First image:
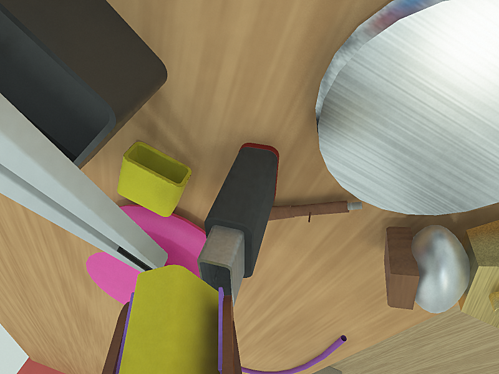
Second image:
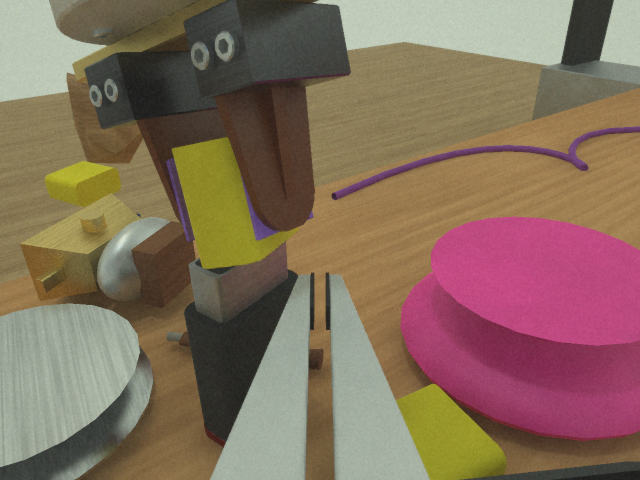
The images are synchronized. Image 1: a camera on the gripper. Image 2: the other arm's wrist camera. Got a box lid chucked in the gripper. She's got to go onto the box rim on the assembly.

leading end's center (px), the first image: (184, 287)
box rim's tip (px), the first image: (216, 284)
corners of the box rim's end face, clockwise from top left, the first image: (196, 257), (231, 265), (234, 308), (204, 300)
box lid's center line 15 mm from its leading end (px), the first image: (181, 331)
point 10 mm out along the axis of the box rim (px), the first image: (207, 309)
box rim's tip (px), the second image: (239, 249)
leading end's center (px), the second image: (254, 247)
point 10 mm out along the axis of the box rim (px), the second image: (236, 220)
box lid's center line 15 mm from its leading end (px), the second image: (242, 196)
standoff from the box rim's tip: 5.7 mm
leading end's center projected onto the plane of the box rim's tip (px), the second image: (256, 264)
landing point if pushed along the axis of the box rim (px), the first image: (190, 273)
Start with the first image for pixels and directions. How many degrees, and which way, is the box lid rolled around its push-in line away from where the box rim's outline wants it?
22° counterclockwise.
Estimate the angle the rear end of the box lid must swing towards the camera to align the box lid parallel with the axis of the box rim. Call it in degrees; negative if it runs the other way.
2
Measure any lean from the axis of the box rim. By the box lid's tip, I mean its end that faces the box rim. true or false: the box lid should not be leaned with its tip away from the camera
false
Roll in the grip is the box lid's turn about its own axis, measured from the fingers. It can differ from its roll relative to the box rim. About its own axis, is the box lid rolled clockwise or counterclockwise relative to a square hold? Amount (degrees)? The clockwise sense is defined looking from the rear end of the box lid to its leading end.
22 degrees counterclockwise
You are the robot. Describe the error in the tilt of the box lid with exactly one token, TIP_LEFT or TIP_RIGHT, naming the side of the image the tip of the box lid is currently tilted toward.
TIP_LEFT
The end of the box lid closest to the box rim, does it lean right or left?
It leans left.
